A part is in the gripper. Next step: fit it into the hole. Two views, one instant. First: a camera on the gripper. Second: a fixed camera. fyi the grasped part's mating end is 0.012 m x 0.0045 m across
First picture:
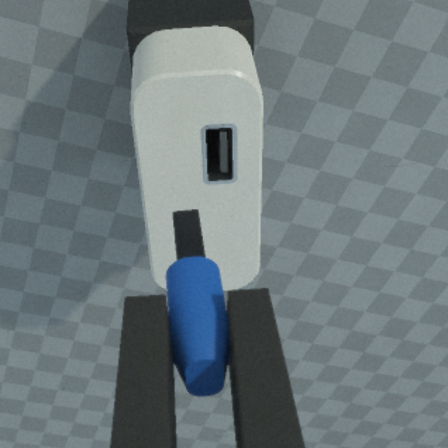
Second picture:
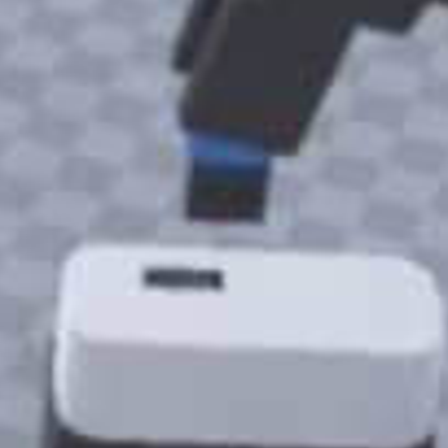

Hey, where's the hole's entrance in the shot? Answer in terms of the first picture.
[219, 155]
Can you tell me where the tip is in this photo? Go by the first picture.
[187, 235]
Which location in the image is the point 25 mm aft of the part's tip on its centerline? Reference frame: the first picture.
[201, 351]
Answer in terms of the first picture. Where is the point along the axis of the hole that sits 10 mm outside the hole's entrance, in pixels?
[223, 187]
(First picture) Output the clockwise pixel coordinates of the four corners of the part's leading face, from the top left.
[172, 210], [198, 207], [201, 257], [176, 260]
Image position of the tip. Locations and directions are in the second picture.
[223, 216]
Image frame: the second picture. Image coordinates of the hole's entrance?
[183, 278]
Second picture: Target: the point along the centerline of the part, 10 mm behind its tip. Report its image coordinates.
[230, 160]
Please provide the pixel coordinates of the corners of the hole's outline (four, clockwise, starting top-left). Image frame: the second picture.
[141, 266], [222, 270], [225, 290], [143, 287]
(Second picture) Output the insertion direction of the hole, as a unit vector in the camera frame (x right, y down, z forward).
[-0.08, 0.87, 0.49]
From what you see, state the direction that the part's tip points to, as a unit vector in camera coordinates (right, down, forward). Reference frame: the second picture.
[-0.08, 0.89, 0.45]
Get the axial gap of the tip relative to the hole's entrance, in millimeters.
17.9 mm
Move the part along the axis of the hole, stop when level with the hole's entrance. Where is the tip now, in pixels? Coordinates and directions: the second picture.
[211, 309]
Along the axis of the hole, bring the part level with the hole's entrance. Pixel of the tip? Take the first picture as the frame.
[183, 173]
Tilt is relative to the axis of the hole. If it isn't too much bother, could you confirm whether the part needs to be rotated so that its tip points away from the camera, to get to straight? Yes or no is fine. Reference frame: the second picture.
Yes
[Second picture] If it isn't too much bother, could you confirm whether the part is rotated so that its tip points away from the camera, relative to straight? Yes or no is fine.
No
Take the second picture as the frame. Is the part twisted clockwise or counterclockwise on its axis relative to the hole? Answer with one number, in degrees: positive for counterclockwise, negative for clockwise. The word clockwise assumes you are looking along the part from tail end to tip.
0
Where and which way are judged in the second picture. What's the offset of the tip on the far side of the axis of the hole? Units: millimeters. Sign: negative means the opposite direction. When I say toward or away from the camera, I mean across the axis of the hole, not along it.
-6.6
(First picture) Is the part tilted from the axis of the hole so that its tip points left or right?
Left
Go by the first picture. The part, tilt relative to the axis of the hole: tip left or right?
Left
